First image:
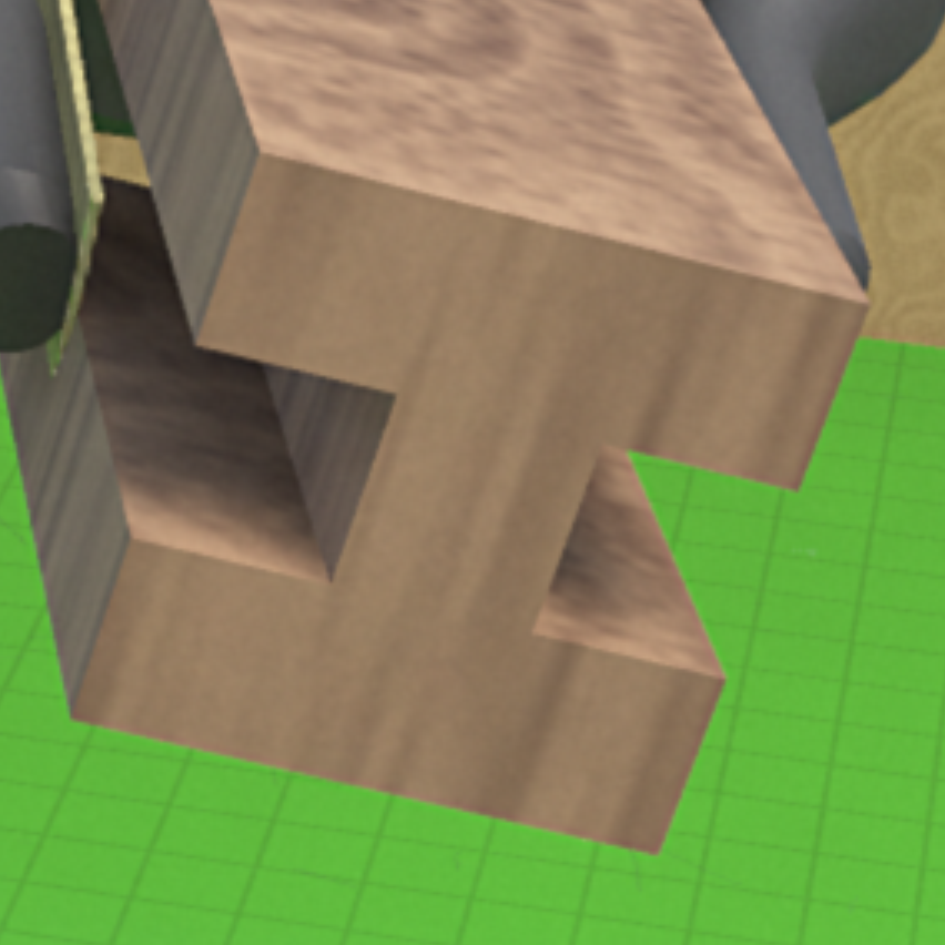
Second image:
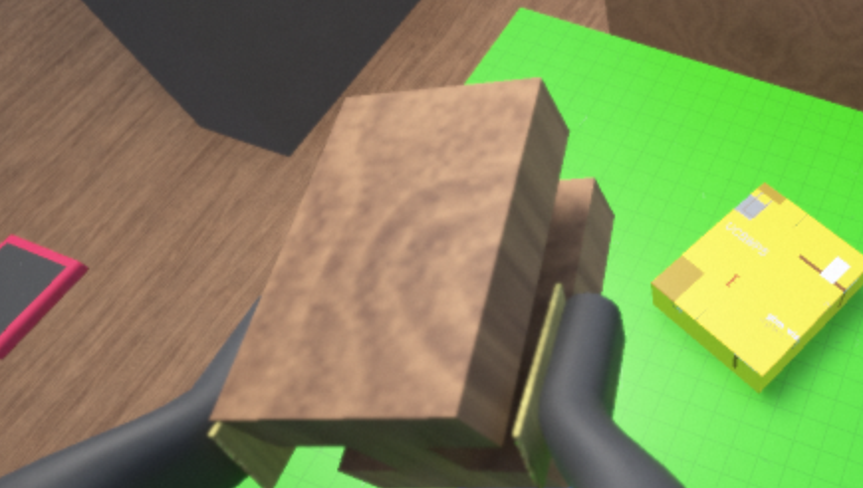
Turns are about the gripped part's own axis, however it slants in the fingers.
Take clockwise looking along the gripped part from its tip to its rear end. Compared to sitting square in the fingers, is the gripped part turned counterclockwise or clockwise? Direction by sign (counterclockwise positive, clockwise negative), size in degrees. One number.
-9
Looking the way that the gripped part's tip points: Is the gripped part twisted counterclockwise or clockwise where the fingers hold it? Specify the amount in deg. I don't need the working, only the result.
9° counterclockwise
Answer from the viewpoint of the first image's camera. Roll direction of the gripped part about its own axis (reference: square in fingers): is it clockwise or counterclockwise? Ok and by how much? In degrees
9° clockwise
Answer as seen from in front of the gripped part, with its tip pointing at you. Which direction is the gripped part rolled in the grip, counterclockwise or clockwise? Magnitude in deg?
9° clockwise
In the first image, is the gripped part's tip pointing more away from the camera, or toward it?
toward
